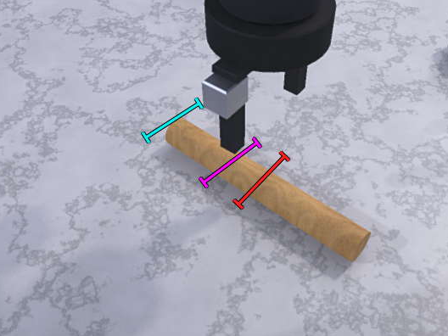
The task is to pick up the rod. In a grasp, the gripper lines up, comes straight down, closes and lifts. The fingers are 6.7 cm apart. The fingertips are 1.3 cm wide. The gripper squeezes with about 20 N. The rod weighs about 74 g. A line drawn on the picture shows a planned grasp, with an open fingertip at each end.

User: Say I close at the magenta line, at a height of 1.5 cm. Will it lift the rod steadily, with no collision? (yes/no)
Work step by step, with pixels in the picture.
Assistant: Open fingertips: (203, 182) and (256, 142)
Way in: clear.
The fingers overlap it by 1.3 cm from their tips.
Width at the pads: 2.7 cm
Once gripped, the pads press on it about 15° from head-on.
Weight: about 74 g
Center of mass: (259, 183), 3.4 cm horizontally from the middle of where it's gripped
The pads can hold that.
Answer: yes
